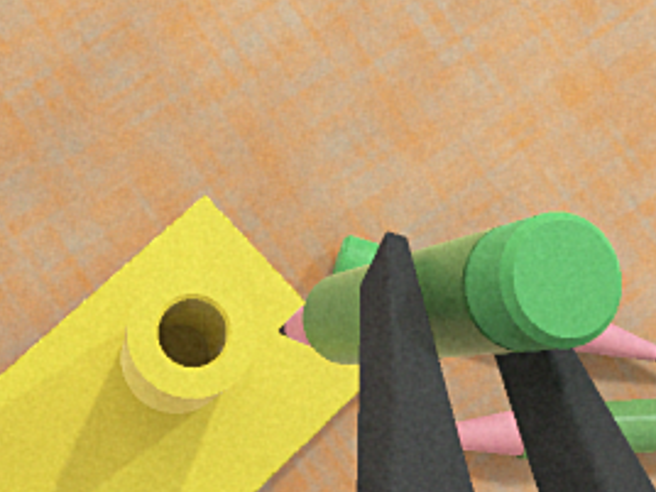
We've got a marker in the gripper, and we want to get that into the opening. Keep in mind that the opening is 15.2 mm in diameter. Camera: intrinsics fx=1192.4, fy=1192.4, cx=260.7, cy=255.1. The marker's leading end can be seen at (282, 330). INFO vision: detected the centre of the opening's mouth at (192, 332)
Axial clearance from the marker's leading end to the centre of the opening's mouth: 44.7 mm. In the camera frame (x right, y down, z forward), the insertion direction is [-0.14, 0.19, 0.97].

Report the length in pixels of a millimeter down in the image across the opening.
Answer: 4.6

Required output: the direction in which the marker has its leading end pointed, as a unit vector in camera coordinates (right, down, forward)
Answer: [-0.28, 0.11, 0.95]

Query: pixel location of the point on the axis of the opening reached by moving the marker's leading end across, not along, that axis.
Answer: (213, 300)

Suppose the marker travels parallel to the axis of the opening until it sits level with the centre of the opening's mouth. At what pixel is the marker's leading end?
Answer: (250, 357)

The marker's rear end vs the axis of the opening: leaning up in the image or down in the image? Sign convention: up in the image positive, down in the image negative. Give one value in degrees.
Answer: -4

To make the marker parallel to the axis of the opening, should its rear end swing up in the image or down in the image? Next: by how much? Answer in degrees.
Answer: 4° up

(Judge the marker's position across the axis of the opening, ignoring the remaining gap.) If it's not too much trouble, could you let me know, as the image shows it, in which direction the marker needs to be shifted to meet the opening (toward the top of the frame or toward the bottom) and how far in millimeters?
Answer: Toward the top of the frame, 5 mm

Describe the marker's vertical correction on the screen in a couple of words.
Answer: Move it up

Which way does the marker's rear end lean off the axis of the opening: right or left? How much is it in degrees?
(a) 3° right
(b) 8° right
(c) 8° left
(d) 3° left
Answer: b

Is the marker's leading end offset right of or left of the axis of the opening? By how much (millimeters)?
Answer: 13 mm right

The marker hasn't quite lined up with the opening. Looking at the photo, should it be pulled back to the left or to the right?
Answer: It should be pulled back to the left.

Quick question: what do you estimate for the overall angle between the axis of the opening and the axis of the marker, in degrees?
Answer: 9
